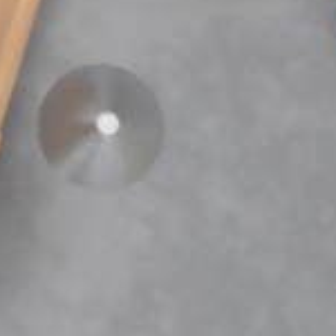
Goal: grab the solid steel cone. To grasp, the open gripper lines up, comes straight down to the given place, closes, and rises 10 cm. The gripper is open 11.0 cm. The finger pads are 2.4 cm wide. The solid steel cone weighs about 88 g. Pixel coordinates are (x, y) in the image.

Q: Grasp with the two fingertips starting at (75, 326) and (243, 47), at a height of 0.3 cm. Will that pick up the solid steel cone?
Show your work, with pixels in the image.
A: Way in: clear.
The fingers overlap it by 0.4 cm from their tips.
They meet a corner or a slope.
That's too steep for friction to hold.
Answer: No.
